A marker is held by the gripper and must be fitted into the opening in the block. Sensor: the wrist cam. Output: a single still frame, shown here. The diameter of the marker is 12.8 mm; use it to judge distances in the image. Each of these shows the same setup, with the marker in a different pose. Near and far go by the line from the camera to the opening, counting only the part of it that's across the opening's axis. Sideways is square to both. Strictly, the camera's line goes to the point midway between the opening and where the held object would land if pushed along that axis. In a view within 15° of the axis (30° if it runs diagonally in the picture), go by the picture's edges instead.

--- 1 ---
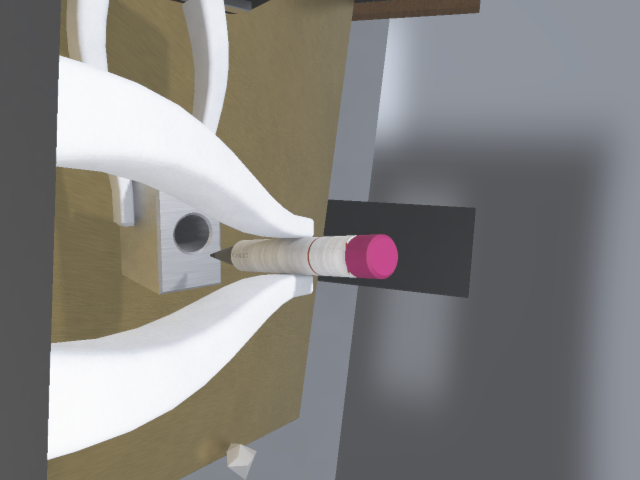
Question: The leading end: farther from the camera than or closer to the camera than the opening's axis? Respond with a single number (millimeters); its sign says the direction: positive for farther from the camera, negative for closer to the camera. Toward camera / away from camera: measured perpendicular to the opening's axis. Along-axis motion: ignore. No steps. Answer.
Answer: 2
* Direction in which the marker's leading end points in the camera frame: [-0.62, 0.03, 0.79]

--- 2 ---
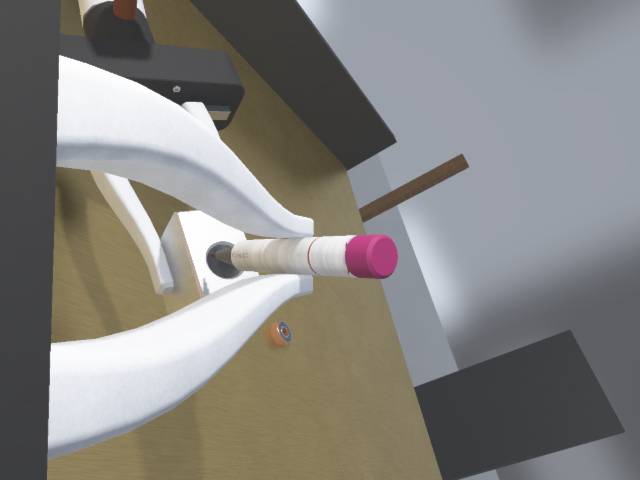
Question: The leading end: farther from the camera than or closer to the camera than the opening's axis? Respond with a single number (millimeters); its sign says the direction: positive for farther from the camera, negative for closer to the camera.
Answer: -9
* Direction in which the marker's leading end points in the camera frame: [-0.62, 0.03, 0.79]

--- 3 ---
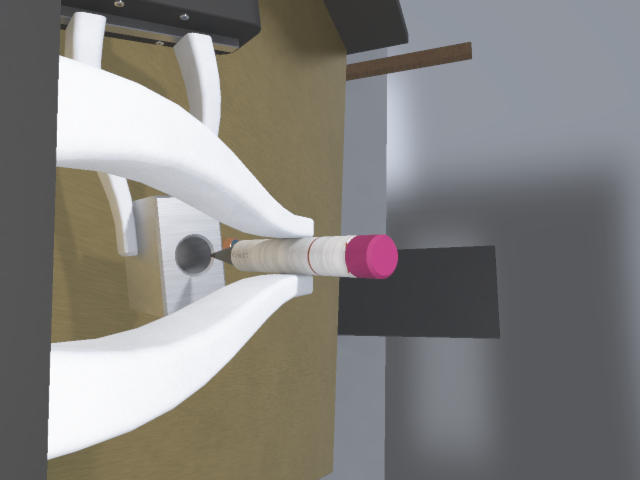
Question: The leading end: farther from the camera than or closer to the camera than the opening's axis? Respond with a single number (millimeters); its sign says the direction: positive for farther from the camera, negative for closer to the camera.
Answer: 0
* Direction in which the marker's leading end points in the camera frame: [-0.62, 0.03, 0.79]

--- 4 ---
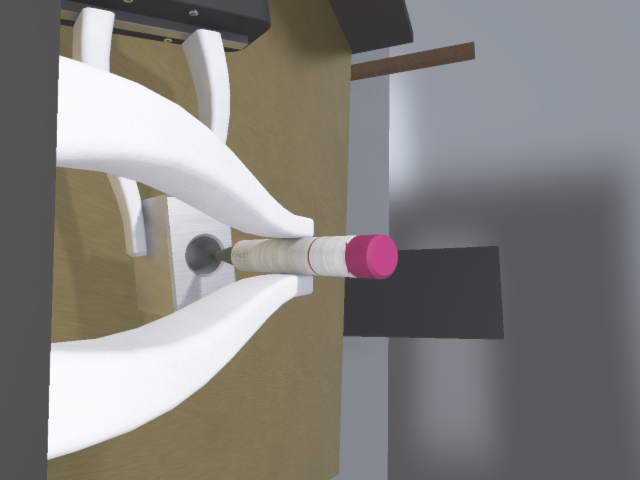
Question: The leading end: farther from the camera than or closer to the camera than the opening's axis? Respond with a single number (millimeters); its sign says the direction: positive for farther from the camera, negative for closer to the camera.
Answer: -2
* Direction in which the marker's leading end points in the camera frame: [-0.62, 0.03, 0.79]
